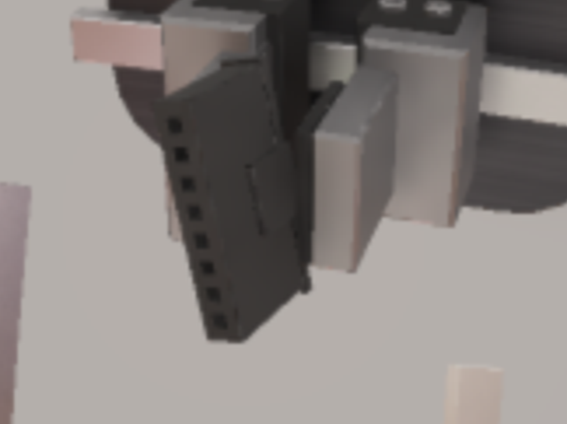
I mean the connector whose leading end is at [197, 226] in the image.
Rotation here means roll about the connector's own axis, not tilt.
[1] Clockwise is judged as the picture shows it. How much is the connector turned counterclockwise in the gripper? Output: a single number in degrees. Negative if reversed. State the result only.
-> 14
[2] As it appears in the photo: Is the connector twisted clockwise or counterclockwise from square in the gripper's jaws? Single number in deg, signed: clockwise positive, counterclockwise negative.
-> -14
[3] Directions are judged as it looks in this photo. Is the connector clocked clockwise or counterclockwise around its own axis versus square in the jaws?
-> counterclockwise
